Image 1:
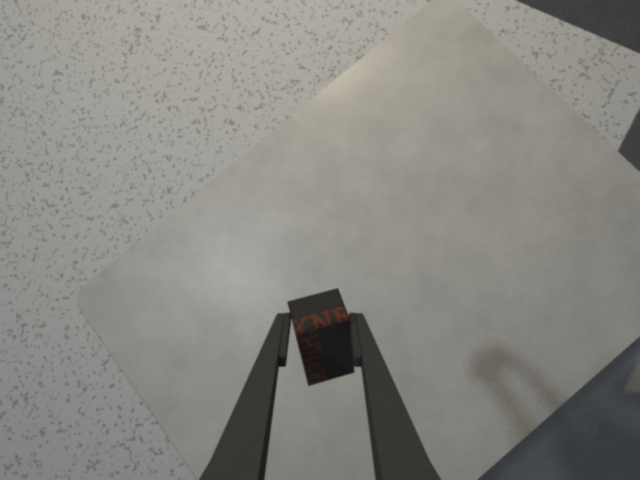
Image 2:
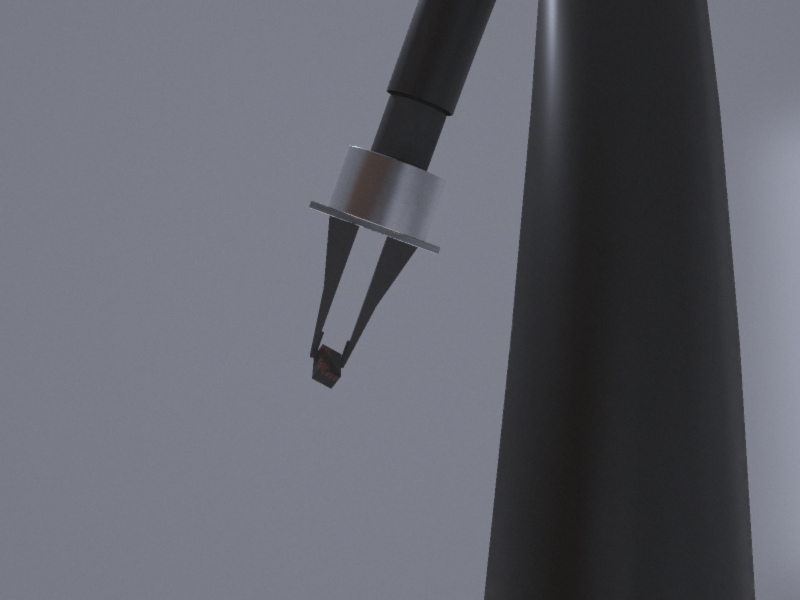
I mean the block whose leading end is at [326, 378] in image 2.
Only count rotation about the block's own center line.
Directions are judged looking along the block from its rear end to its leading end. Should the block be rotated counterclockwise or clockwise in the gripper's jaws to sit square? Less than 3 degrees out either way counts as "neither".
Clockwise
